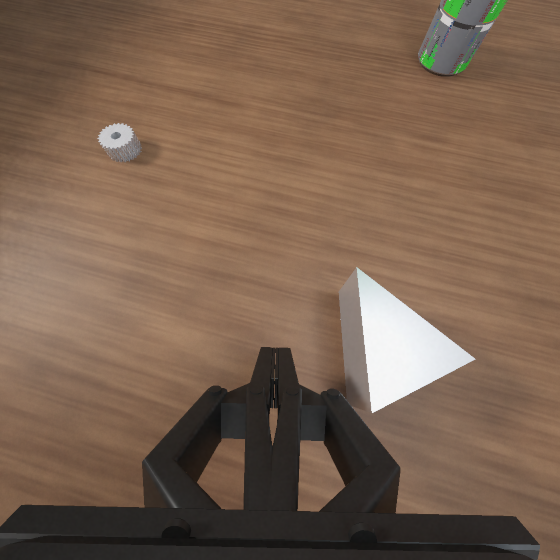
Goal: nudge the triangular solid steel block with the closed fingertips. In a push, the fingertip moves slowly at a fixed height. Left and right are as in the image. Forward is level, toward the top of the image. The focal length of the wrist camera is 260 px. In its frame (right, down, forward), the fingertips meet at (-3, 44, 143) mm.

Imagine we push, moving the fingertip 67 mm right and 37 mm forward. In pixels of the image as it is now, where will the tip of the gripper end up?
(385, 295)

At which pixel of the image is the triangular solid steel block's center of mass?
(383, 346)

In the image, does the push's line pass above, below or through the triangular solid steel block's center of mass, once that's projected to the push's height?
Above it

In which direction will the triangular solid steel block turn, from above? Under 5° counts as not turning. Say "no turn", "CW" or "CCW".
CW

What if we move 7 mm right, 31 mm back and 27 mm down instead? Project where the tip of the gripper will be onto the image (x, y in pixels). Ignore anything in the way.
(285, 416)
